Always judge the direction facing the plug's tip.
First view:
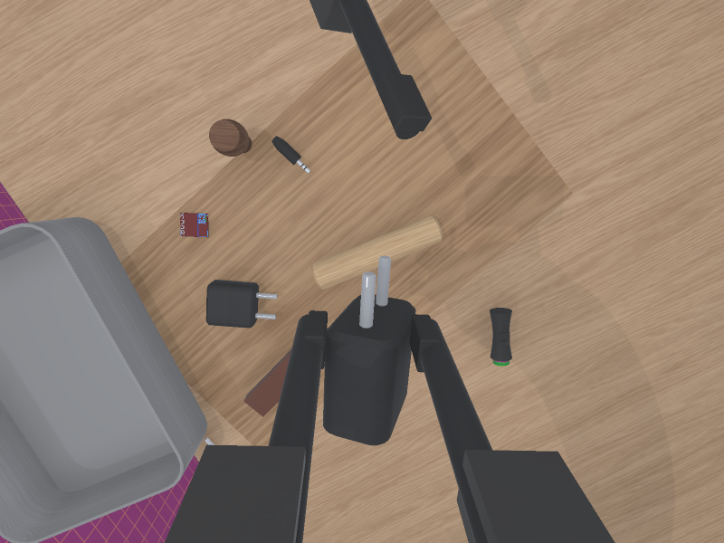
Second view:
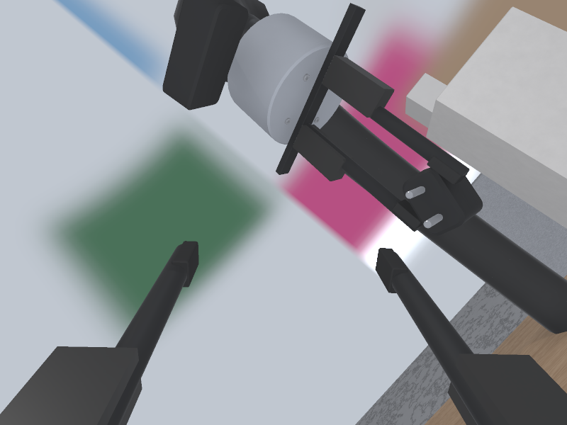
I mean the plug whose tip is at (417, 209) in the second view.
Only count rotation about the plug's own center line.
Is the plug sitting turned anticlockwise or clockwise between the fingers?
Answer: Clockwise
